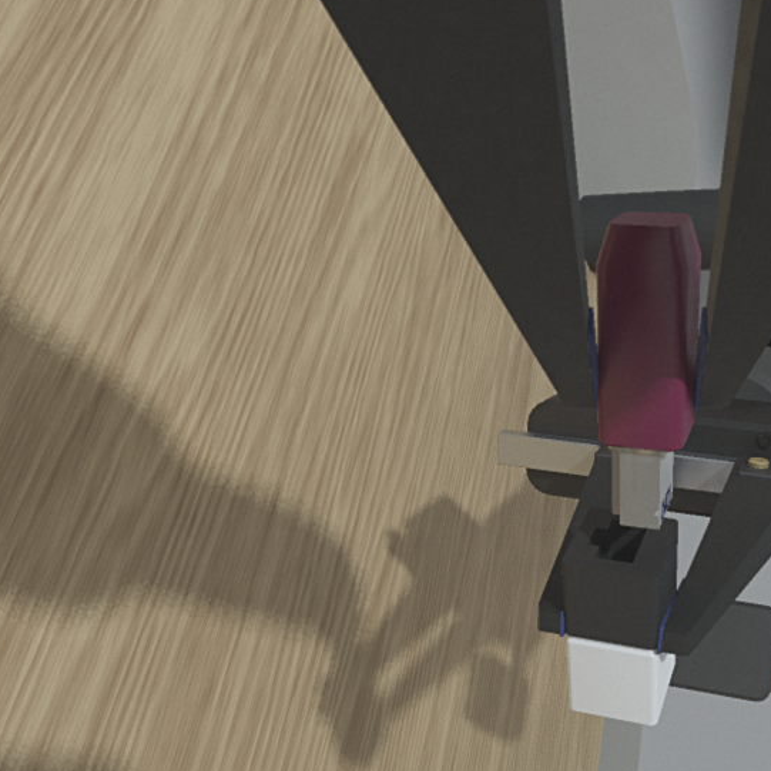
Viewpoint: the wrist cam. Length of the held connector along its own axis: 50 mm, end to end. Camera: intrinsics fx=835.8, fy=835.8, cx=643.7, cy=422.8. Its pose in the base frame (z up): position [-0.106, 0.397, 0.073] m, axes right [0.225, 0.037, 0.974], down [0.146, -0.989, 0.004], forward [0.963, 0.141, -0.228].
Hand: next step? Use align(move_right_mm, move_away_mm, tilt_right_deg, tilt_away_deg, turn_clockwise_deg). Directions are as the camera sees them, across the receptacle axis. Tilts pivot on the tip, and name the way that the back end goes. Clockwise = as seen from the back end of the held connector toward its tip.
align(-4.3, 1.1, 0, -5, 1)

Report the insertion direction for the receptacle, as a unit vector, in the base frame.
[0.58, -0.81, -0.11]

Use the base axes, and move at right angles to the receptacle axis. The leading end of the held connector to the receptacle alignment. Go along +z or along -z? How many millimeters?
4.5 mm -z

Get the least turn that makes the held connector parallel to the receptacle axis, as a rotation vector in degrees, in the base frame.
[1, 0, 5]

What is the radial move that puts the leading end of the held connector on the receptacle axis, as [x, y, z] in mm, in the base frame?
[-0.2, 0.5, -4.5]

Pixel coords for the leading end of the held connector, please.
(646, 511)

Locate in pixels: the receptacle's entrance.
(622, 540)

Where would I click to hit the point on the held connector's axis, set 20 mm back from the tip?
(648, 403)

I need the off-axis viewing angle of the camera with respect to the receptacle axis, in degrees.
54

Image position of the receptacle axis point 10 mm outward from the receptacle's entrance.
(621, 492)

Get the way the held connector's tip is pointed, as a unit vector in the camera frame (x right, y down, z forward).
[-0.01, 0.92, 0.39]

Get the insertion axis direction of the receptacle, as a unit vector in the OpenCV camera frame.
[0.00, 0.88, 0.47]

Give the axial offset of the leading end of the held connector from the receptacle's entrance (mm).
6.9

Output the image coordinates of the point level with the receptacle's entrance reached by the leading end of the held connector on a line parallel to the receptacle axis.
(646, 544)

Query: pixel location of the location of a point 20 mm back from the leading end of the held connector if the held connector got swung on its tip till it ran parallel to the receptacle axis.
(647, 408)
